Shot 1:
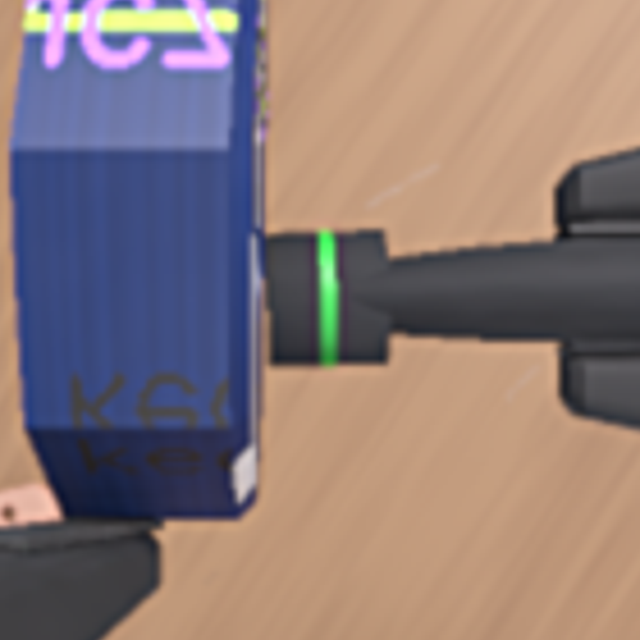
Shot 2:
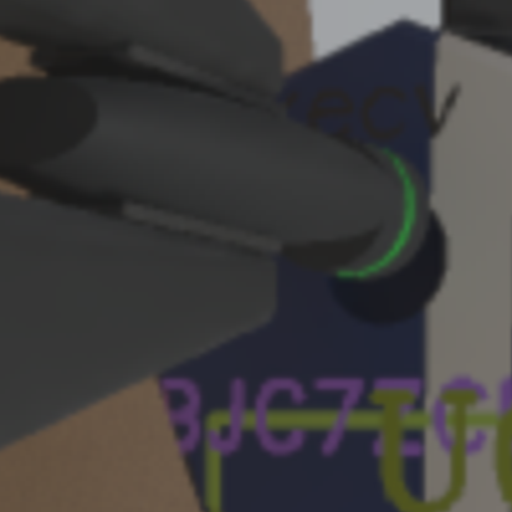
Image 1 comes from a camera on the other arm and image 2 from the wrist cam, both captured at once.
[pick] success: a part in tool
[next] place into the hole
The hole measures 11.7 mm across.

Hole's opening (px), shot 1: (258, 255)
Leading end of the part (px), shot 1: (266, 300)
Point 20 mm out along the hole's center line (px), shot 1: (502, 257)
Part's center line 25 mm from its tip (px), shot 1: (566, 291)
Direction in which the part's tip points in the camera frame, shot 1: [-0.98, 0.04, -0.20]
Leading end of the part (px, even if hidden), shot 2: (371, 213)
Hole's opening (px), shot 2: (385, 256)
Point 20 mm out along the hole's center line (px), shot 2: (288, 224)
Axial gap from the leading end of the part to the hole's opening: 0.6 mm
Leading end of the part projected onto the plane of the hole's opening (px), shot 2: (373, 215)
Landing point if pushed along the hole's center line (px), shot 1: (258, 300)
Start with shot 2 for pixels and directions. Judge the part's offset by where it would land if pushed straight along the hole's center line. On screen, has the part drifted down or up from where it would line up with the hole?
Up
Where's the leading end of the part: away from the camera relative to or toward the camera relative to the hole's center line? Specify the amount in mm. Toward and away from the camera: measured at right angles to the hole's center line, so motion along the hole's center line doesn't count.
Away, 2.3 mm
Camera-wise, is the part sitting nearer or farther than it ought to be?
farther
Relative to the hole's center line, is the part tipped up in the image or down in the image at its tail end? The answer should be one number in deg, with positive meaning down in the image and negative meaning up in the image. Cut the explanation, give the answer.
2
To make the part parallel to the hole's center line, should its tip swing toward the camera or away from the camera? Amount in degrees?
0°
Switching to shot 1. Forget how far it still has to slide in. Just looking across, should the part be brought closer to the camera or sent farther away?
closer
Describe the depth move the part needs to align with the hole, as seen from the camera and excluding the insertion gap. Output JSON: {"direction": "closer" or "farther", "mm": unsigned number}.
{"direction": "closer", "mm": 0.8}
